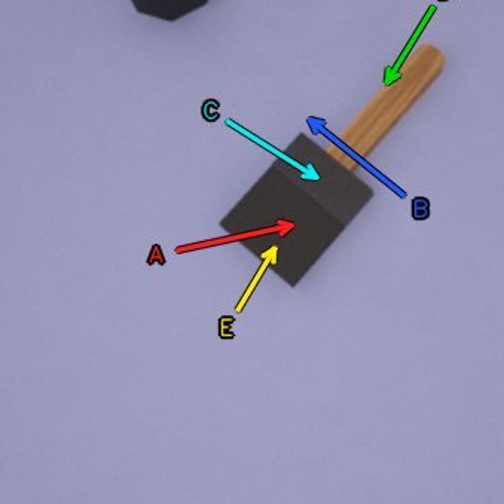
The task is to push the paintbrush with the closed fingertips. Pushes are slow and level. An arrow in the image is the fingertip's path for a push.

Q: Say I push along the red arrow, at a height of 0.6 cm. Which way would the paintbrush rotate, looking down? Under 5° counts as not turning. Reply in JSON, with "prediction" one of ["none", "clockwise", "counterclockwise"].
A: {"prediction": "counterclockwise"}
